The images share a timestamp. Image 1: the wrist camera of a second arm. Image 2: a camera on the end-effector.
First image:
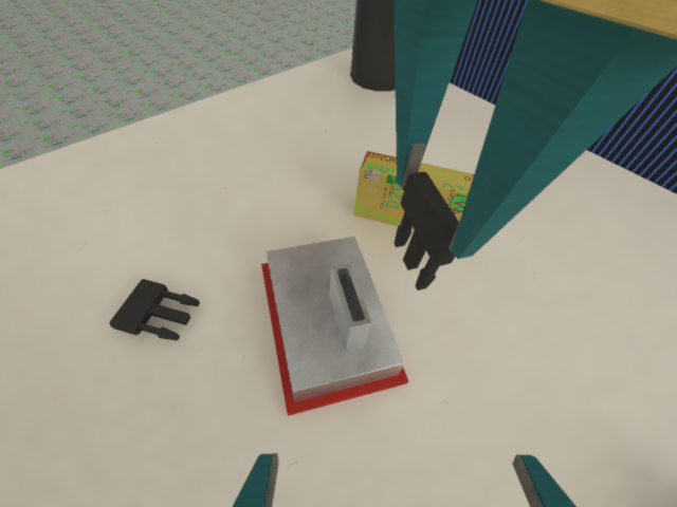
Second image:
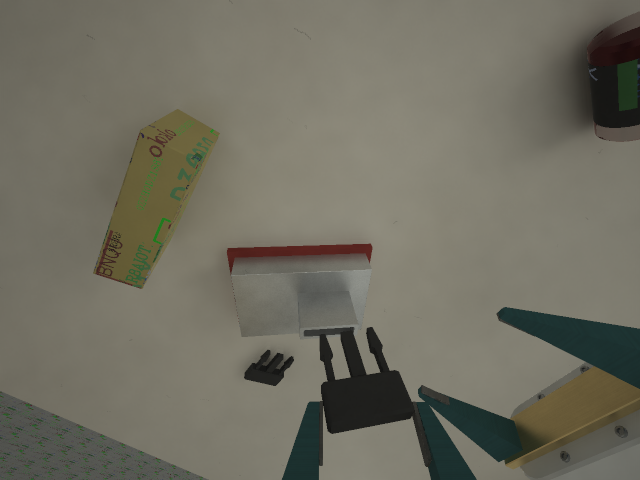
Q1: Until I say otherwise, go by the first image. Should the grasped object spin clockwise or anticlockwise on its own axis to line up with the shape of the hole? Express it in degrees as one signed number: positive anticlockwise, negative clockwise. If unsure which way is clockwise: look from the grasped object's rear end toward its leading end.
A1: -2.6
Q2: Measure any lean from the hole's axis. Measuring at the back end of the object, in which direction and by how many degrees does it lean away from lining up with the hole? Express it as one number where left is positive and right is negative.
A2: -1.7°
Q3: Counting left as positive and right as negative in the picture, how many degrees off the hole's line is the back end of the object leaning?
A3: -1.7°
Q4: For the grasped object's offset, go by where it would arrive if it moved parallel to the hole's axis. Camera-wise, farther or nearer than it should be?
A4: Farther
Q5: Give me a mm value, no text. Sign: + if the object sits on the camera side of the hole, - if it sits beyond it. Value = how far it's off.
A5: -9.5
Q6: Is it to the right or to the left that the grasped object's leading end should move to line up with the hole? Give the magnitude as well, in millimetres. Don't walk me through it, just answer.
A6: Left, 22.6 mm
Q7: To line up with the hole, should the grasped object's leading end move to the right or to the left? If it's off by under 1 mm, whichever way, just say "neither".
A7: Left
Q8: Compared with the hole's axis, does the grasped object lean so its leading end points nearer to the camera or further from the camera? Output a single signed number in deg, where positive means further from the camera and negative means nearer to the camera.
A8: 2.6
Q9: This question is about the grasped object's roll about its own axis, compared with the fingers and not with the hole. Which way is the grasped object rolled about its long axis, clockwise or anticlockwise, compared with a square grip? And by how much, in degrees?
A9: Clockwise, 0.2°
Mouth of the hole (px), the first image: [350, 293]
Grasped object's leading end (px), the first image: [409, 264]
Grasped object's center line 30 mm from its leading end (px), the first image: [429, 219]
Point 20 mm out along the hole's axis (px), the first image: [354, 269]
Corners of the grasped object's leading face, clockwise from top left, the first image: [393, 242], [402, 240], [427, 288], [417, 290]
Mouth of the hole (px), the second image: [329, 331]
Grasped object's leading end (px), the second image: [346, 333]
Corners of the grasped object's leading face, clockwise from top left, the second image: [319, 334], [372, 326], [371, 333], [319, 340]
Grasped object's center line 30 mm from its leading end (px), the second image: [364, 397]
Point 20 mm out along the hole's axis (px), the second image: [334, 363]
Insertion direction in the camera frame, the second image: [-0.11, -0.55, 0.83]
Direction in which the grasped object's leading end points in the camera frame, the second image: [-0.17, -0.55, 0.82]
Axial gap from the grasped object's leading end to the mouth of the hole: 20.8 mm
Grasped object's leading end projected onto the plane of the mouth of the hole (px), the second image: [338, 301]
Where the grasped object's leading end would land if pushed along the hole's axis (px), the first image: [400, 289]
